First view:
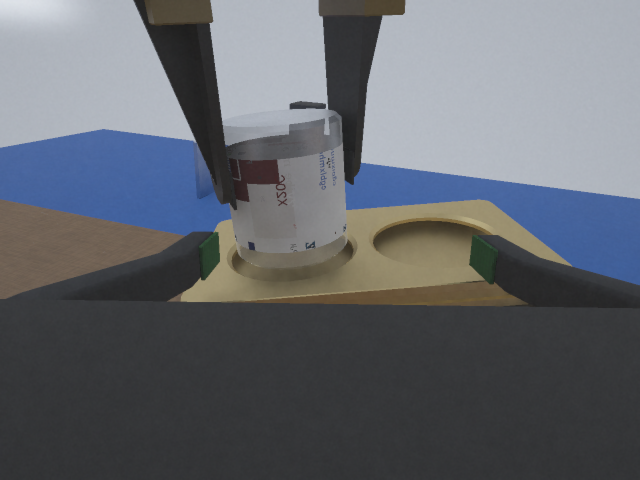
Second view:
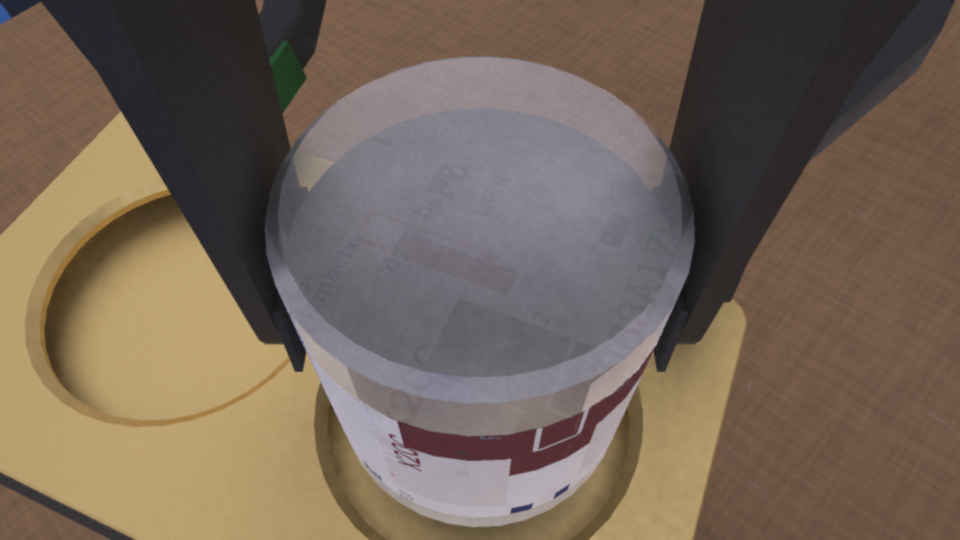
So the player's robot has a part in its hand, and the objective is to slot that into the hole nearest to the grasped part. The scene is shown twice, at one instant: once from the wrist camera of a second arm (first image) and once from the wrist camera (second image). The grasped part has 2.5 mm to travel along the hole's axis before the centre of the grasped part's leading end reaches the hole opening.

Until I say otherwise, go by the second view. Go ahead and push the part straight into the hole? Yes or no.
Yes. It's lined up and straight, so slide it straight in.
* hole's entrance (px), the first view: [292, 248]
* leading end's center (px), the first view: [293, 245]
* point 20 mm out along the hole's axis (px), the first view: [288, 209]
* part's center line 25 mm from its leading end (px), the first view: [287, 195]
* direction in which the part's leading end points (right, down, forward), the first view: [0.07, 0.91, 0.41]
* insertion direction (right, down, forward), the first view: [0.07, 0.91, 0.42]
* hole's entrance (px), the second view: [478, 403]
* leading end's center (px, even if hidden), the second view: [480, 387]
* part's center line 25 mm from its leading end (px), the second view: [480, 326]
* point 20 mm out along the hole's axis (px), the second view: [478, 358]
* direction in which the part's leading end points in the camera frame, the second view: [0.00, 0.54, 0.84]
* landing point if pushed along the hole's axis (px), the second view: [480, 392]
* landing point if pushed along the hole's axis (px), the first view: [293, 250]
